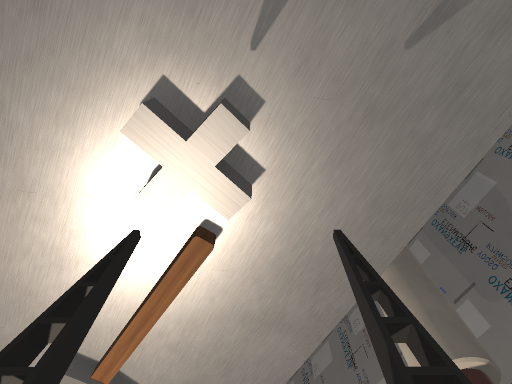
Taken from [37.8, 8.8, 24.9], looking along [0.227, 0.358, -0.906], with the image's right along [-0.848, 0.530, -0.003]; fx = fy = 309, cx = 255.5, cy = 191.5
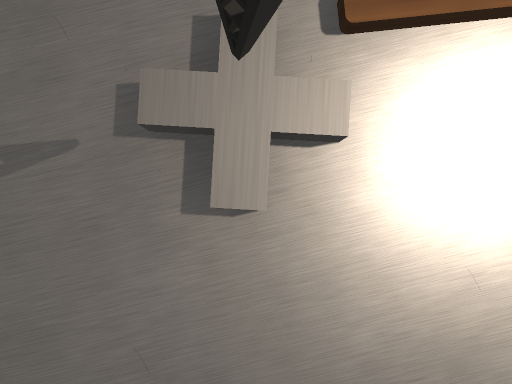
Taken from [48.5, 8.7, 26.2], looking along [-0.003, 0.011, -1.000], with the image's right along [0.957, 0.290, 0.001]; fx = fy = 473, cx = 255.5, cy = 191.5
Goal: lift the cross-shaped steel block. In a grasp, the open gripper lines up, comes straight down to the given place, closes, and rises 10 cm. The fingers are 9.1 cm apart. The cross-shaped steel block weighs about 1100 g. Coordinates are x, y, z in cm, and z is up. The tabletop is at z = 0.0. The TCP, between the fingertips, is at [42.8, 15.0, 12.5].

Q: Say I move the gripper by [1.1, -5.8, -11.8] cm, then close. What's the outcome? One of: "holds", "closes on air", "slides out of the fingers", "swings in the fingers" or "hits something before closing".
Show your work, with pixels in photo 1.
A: Open fingertips: [130, 100] and [250, 99]
Their height above the table: 0.7 cm
Way in: clear.
The fingers overlap it by 2.0 cm from their tips.
They meet a corner or a slope.
That's too steep for friction to hold.
Answer: slides out of the fingers

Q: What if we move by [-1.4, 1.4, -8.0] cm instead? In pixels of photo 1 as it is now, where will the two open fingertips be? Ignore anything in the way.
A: [207, 177] and [335, 176]

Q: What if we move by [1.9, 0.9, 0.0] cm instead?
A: [123, 263] and [306, 263]

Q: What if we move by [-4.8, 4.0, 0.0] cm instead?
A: [269, 248] and [458, 248]

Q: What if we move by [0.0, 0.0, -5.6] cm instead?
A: [171, 185] and [314, 184]

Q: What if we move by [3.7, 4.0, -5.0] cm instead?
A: [162, 259] and [294, 259]

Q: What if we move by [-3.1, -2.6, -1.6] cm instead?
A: [165, 145] and [360, 144]

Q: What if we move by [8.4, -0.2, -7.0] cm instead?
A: [84, 231] and [207, 230]

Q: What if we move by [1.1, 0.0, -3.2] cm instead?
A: [144, 212] and [302, 211]
